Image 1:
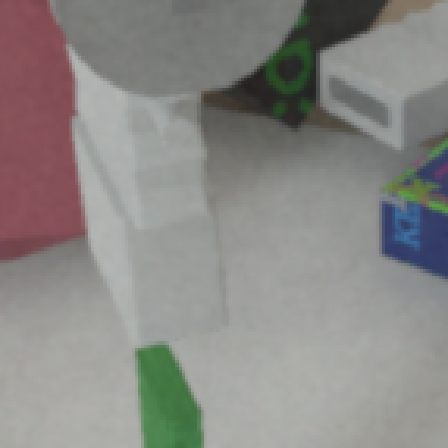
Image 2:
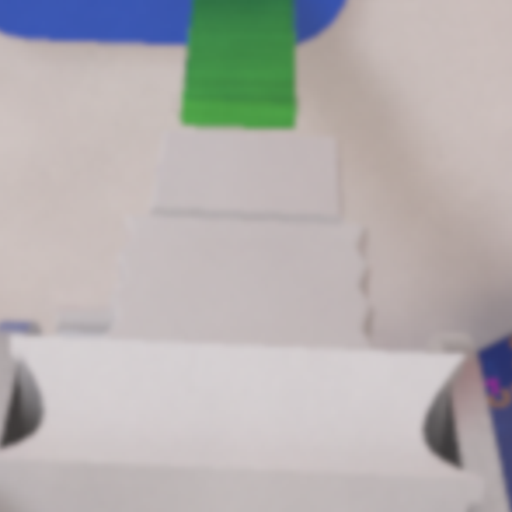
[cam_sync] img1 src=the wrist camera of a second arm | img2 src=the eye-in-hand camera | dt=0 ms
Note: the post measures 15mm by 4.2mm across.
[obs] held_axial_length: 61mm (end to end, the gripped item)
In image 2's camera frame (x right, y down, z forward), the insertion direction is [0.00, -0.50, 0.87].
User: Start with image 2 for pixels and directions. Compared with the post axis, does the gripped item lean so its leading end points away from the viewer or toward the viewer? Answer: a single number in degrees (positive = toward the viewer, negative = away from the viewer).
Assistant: -2

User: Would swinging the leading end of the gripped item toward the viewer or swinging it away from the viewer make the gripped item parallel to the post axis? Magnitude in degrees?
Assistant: Toward, 2°

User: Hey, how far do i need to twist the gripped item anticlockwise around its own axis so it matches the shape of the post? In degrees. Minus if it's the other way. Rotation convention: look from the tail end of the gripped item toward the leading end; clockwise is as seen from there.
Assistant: 0

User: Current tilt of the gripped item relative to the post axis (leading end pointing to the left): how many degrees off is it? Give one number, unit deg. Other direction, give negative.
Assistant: -1

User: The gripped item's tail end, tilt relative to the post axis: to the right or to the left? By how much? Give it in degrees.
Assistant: Left, 1°
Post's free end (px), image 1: (167, 381)
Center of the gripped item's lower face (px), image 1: (157, 285)
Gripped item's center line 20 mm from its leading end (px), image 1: (137, 126)
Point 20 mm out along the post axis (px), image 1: (156, 230)
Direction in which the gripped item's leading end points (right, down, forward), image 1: [0.02, 0.75, 0.66]
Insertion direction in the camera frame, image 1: [-0.01, 0.77, 0.64]
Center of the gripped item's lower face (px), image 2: (250, 169)
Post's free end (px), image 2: (238, 115)
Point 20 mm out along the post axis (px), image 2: (234, 209)
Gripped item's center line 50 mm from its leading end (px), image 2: (232, 477)
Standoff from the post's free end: 11.9 mm
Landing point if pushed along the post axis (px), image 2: (251, 115)
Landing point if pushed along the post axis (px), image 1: (163, 373)
